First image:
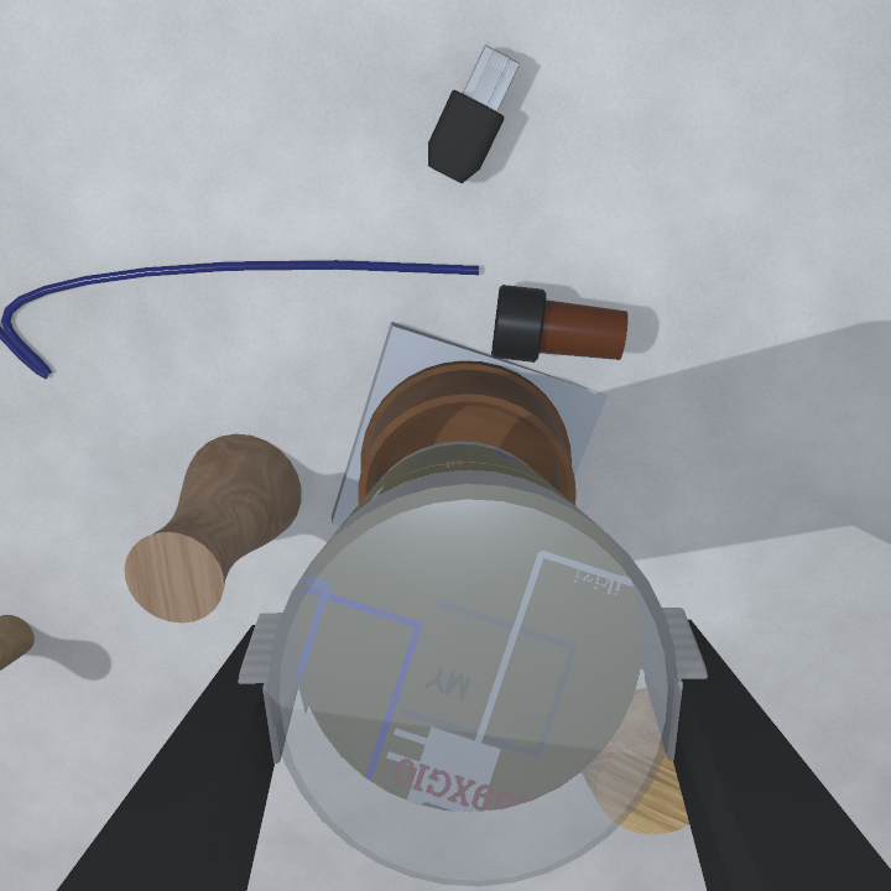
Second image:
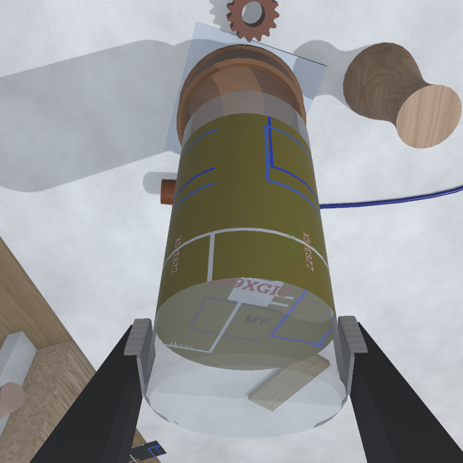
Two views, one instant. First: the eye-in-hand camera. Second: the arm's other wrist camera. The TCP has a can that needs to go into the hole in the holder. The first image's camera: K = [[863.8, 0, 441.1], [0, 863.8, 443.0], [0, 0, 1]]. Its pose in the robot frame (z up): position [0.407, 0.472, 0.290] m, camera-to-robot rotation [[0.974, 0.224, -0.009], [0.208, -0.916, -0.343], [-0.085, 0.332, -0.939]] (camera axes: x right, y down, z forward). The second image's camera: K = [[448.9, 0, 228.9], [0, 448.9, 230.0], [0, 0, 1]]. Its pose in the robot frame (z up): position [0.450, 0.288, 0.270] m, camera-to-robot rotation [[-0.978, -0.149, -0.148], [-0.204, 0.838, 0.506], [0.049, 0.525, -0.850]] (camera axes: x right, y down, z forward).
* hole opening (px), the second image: (241, 126)
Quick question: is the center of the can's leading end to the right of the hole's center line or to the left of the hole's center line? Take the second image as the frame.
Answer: right
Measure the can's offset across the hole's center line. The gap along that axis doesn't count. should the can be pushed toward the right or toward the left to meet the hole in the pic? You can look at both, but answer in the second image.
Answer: toward the left
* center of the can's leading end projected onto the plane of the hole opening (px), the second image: (244, 125)
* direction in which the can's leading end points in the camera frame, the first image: [0.01, -0.05, 1.00]
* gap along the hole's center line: 30.7 mm
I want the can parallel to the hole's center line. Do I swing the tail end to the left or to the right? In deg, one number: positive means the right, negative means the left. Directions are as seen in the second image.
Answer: 1
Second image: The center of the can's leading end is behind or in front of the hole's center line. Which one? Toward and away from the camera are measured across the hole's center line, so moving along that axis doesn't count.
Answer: in front
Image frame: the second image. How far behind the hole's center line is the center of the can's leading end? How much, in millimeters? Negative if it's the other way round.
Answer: -0.7
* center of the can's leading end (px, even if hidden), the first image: (460, 544)
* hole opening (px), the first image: (466, 498)
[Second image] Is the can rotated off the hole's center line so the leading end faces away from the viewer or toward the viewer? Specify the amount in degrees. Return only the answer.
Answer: toward, 18°
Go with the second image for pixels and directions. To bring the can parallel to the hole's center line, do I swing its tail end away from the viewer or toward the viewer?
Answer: toward
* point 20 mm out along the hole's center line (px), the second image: (241, 138)
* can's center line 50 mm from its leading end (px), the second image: (245, 220)
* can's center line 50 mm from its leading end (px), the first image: (463, 581)
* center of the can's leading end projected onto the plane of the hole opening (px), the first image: (460, 500)
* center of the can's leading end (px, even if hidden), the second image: (245, 144)
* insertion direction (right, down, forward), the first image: [0.02, -0.35, 0.94]
